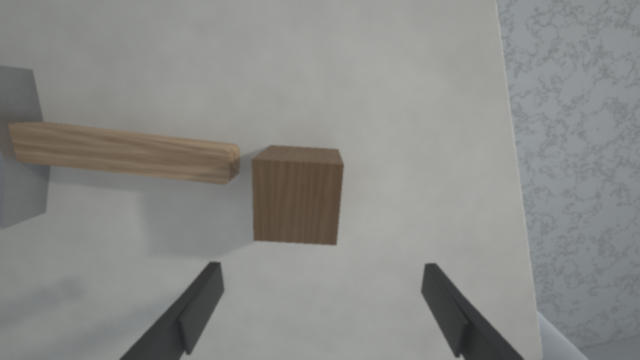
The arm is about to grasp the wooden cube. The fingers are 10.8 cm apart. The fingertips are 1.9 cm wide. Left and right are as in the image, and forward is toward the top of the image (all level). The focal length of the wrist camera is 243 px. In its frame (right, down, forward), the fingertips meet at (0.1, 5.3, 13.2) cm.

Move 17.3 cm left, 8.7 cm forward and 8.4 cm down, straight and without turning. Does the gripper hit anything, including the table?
Yes.

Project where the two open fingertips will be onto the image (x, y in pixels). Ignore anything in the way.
(30, 107) and (168, 107)

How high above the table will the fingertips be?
-0.9 cm

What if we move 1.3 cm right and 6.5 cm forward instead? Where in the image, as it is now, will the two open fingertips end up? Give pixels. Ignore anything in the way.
(234, 159) and (467, 159)

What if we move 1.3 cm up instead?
(212, 293) and (432, 295)
